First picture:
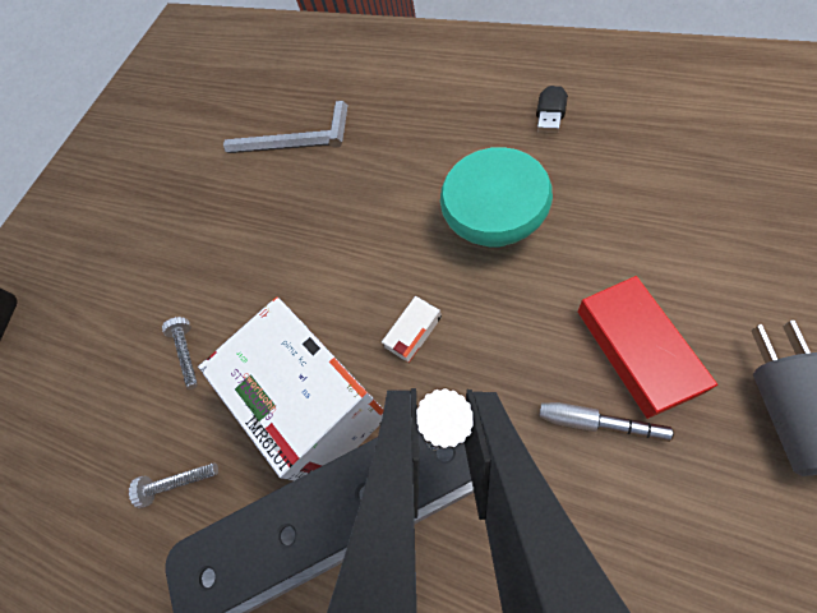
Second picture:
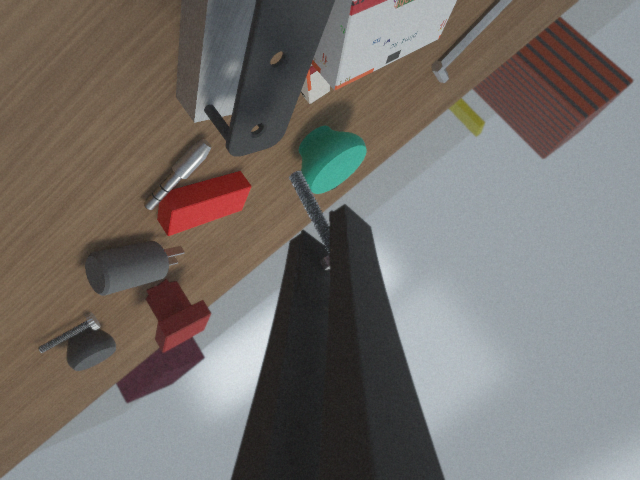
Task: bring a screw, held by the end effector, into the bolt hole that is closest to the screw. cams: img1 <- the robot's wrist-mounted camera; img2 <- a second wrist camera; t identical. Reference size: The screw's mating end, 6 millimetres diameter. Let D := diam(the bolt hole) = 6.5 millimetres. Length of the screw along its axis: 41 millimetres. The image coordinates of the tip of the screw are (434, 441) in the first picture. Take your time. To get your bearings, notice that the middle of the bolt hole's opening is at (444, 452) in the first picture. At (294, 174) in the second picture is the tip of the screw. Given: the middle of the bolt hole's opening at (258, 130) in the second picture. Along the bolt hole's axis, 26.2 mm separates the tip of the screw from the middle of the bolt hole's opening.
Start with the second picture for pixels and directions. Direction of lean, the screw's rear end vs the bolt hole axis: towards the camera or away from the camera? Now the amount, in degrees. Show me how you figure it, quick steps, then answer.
Tip at (294, 174)
30 mm back along its center line: (328, 238)
If it were straight, that would be at (338, 230)
The difference has a component of 1.2 px away from the camera
At about 0.58 px/mm, that's 1.2 / 0.58 = 2.1 mm
Its rear end leans asin(2.1 / 30) = 4° that way, so its tip points towards the camera
=> 4 degrees away
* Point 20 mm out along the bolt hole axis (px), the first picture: (438, 444)
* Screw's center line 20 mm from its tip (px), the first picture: (438, 431)
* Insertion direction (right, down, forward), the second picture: [-0.58, -0.78, 0.24]
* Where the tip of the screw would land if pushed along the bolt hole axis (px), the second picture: (259, 129)
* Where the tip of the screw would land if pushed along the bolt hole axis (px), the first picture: (442, 452)
